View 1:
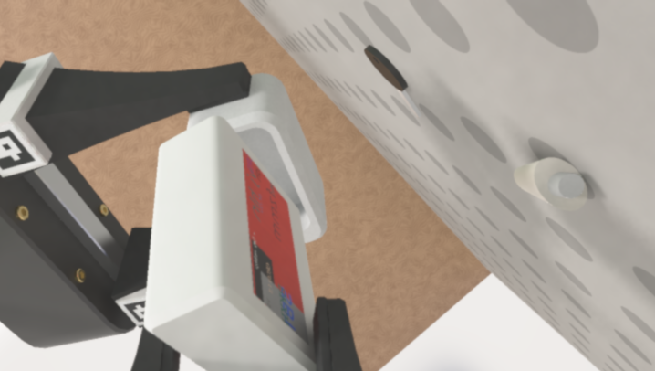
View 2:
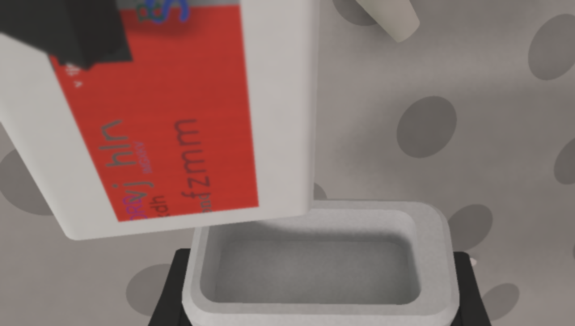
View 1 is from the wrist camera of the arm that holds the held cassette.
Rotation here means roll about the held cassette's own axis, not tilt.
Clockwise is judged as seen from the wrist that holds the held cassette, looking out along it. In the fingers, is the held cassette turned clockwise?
No
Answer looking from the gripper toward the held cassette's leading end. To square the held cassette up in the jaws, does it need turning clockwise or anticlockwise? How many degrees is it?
32° clockwise
